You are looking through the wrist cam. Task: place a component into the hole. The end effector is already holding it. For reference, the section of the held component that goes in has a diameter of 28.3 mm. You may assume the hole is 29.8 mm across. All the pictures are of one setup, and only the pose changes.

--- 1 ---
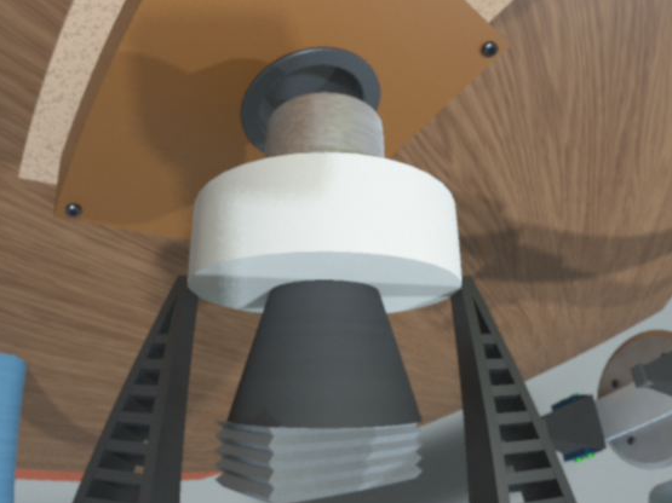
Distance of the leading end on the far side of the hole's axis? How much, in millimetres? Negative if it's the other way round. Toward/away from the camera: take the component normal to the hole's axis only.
-6.1
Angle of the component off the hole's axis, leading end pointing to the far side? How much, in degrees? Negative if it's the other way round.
-10
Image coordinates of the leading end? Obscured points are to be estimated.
(324,125)
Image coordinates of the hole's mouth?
(313,109)
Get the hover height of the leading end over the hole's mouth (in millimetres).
13.7

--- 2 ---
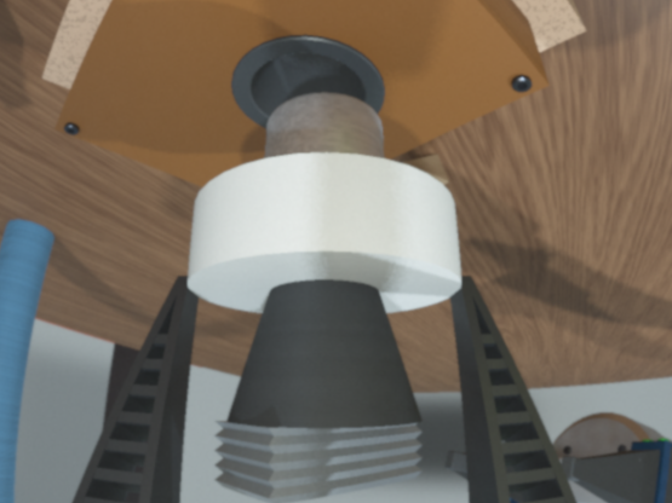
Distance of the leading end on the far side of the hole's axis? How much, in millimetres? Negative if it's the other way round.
-0.4
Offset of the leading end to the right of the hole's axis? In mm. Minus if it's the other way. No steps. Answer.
5.1
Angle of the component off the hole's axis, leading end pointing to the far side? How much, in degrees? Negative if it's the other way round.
-4
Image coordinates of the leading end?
(324,125)
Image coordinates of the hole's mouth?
(307,95)
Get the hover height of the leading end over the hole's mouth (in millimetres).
10.0

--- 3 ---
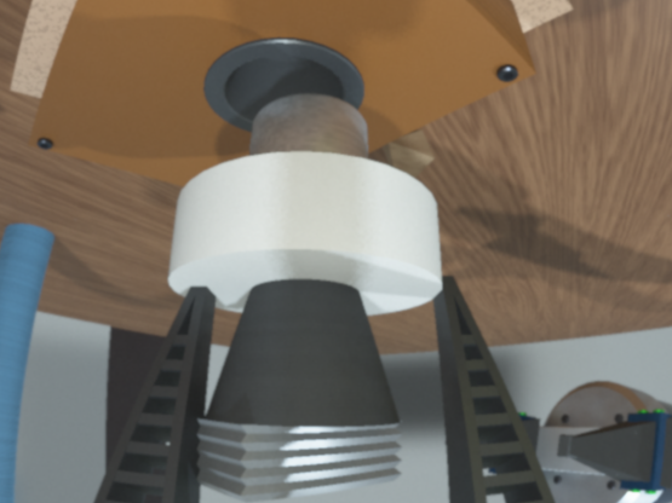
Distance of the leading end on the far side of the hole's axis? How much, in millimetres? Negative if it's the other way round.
3.4
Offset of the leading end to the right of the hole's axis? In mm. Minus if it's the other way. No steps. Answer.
6.7
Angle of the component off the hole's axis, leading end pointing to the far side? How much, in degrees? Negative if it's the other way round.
1
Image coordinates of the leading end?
(309,126)
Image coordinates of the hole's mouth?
(283,96)
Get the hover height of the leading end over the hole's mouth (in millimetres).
6.9
